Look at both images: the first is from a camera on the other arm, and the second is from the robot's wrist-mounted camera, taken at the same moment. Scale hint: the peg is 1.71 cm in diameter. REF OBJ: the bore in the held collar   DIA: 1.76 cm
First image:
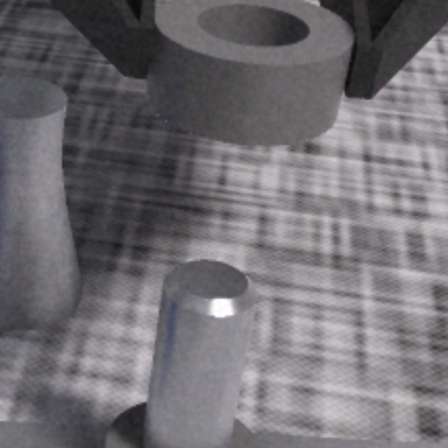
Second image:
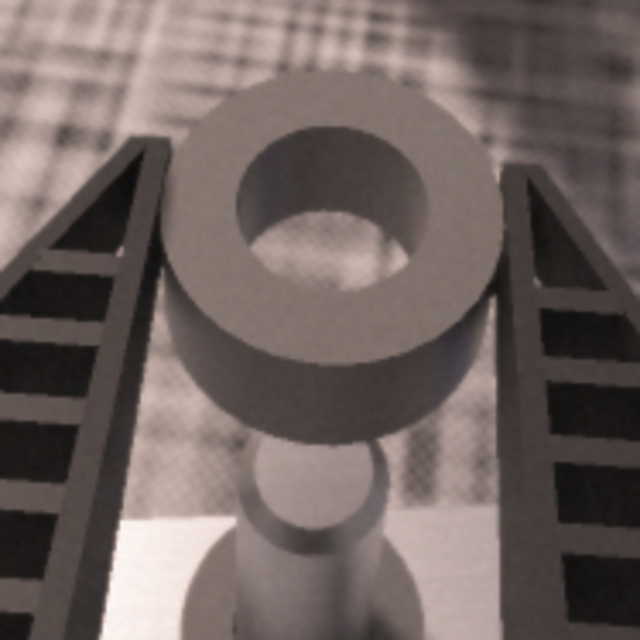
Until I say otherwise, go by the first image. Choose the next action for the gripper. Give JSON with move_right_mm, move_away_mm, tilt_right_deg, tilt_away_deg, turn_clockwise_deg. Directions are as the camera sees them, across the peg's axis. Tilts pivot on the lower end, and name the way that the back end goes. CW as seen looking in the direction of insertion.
{"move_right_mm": 0.0, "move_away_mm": 0.0, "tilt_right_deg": 0, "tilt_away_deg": 0, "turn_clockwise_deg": 0}
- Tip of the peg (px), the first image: (211, 279)
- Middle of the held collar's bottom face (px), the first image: (240, 103)
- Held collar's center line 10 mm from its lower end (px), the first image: (249, 46)
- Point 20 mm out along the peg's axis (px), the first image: (227, 182)
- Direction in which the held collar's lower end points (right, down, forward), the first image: [-0.03, 0.84, 0.55]
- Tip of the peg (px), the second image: (313, 468)
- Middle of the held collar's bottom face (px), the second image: (326, 289)
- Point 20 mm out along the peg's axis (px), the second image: (320, 371)
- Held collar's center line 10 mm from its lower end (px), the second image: (331, 227)
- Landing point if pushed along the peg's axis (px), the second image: (314, 468)
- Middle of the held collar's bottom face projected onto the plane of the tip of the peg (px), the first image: (211, 279)

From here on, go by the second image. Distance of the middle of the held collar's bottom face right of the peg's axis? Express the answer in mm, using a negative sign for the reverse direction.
0
